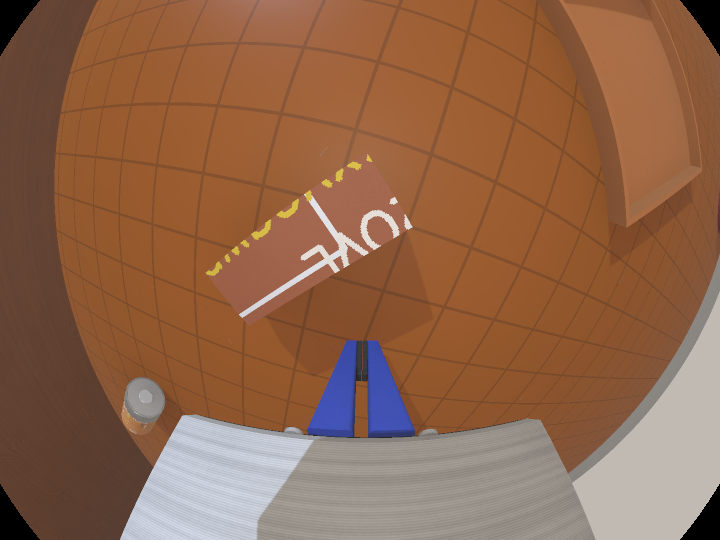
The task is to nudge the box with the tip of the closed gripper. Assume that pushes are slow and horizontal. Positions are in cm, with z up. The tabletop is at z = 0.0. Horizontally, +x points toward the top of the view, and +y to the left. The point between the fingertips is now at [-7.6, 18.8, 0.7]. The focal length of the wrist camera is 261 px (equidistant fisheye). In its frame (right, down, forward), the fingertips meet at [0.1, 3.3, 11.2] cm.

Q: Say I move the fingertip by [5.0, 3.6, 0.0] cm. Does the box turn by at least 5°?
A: Yes
